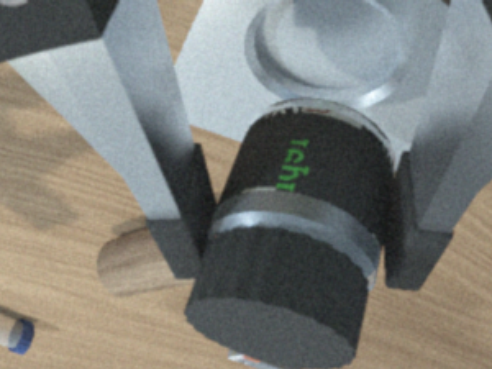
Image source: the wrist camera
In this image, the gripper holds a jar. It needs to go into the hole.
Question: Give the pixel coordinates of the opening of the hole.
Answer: [326, 55]
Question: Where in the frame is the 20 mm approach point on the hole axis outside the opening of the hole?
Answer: [323, 112]
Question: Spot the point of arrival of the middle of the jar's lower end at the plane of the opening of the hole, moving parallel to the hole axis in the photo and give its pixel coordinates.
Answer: [326, 75]
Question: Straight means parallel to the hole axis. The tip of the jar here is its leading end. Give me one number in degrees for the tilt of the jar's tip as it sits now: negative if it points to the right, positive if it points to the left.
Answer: -8°
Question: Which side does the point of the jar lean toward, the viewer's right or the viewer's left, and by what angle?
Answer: The viewer's right, 8°
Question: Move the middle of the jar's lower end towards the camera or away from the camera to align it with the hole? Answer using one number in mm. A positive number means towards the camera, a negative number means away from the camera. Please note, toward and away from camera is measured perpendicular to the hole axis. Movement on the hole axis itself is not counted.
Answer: 6.3
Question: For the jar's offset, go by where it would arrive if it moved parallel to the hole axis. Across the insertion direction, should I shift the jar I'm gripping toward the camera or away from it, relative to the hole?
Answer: I should shift it toward the camera.
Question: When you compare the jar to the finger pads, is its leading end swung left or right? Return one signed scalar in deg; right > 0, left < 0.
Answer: 11
